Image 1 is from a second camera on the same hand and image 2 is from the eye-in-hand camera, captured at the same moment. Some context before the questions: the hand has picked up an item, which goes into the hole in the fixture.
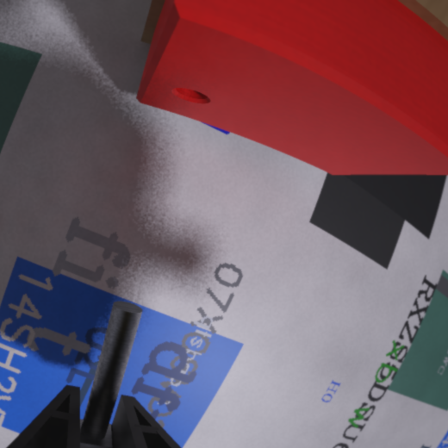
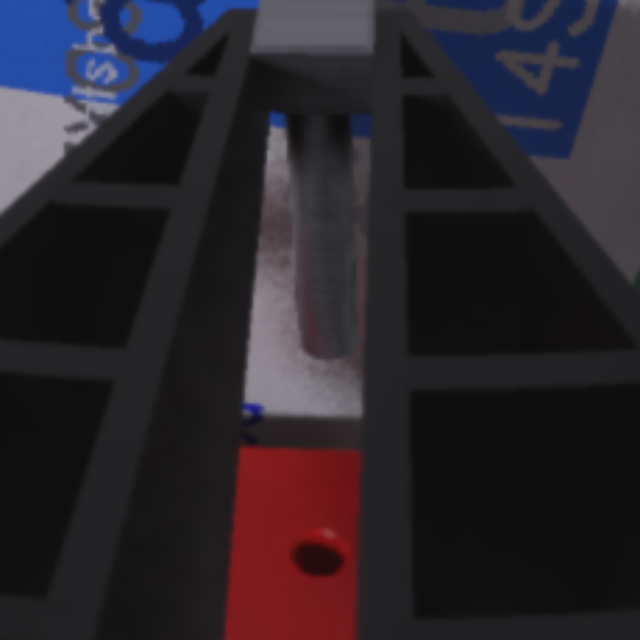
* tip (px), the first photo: (128, 306)
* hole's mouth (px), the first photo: (191, 96)
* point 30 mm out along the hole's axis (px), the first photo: (149, 249)
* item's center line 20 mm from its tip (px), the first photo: (104, 393)
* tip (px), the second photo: (328, 339)
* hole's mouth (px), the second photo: (319, 553)
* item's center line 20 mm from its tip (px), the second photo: (321, 185)
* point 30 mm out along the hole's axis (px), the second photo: (320, 409)
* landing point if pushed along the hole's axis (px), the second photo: (325, 554)
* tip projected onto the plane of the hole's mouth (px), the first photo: (187, 94)

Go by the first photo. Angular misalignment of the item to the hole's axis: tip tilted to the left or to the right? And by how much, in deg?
left, 2°

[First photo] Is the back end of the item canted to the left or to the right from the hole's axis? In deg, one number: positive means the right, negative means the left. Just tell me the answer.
2

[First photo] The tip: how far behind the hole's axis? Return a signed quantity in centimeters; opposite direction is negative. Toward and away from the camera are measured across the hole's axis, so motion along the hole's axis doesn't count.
-0.03

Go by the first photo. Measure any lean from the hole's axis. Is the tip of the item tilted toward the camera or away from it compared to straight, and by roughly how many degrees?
Toward the camera, 2°

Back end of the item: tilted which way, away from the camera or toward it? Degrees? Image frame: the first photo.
Away from the camera, 2°

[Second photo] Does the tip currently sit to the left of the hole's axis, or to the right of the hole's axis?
right
